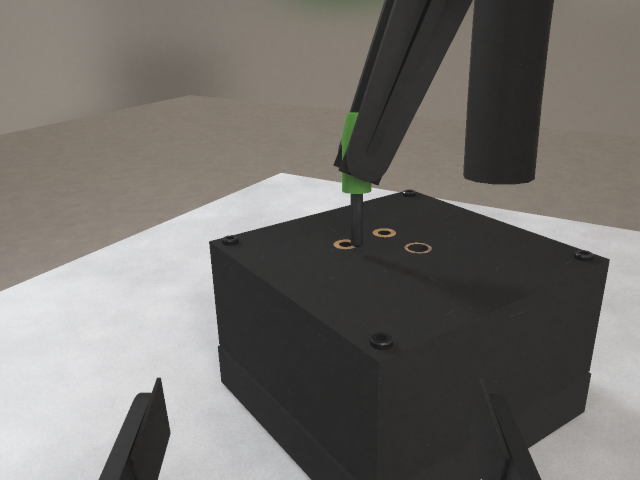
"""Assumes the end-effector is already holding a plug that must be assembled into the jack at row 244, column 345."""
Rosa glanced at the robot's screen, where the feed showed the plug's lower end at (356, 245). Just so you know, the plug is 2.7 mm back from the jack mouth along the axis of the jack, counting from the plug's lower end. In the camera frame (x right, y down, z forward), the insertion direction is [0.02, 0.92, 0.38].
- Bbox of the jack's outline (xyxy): [338, 241, 352, 247]
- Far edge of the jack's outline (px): (345, 241)

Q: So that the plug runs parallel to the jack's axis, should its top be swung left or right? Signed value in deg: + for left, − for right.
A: 0

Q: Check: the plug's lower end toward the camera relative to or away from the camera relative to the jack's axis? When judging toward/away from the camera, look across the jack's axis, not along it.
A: Toward

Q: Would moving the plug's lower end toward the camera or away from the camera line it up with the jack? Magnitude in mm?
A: 7.3 mm away
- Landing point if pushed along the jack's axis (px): (356, 253)

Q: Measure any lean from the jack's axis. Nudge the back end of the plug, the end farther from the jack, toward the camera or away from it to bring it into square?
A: Toward the camera

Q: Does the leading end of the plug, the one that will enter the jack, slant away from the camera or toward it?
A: toward
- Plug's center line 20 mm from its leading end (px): (356, 184)
